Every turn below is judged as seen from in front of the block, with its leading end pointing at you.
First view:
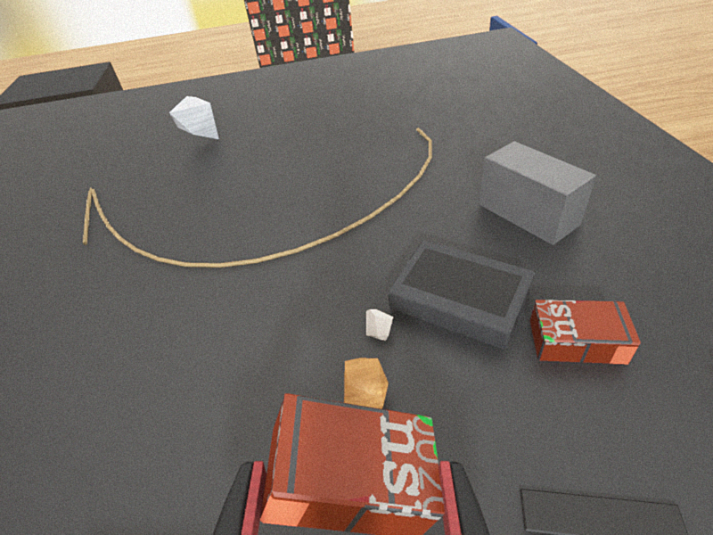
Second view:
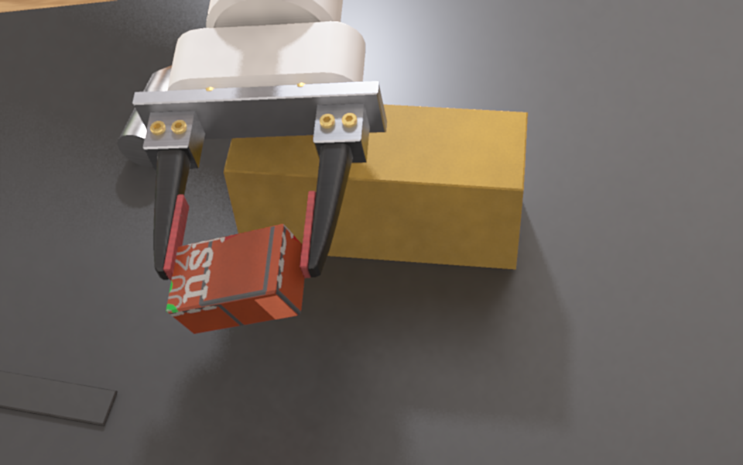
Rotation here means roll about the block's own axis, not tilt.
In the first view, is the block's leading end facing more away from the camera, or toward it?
Away

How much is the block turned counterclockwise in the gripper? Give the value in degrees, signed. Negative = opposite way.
16.9
